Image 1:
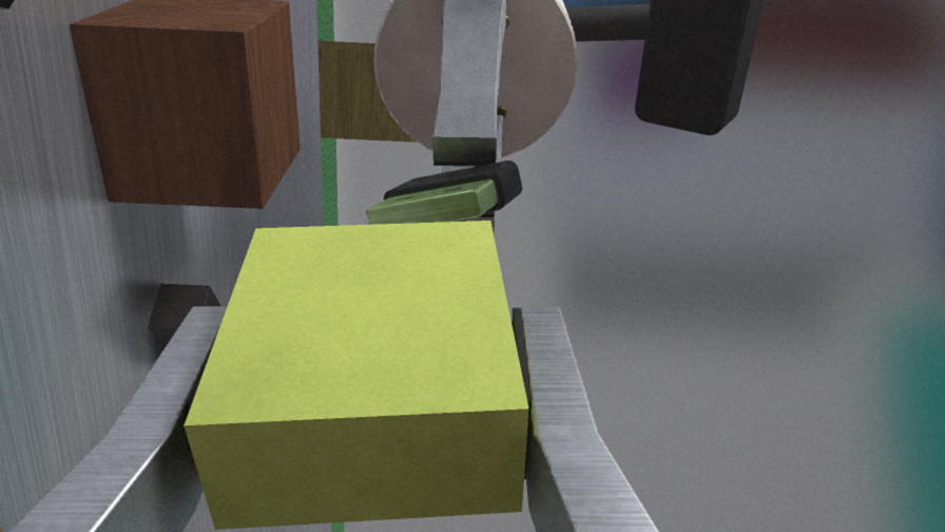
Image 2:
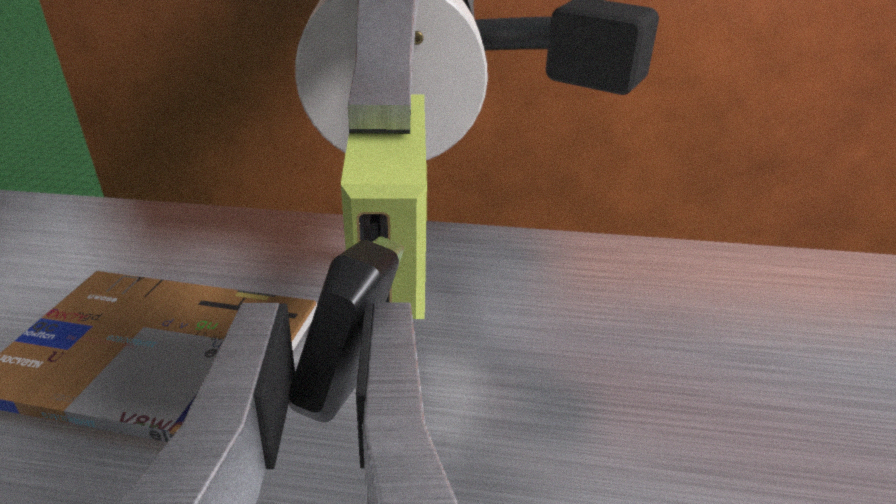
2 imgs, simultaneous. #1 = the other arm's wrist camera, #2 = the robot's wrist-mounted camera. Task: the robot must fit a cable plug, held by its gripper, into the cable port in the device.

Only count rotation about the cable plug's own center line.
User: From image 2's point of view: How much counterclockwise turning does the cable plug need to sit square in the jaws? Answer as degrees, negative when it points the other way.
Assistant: +19
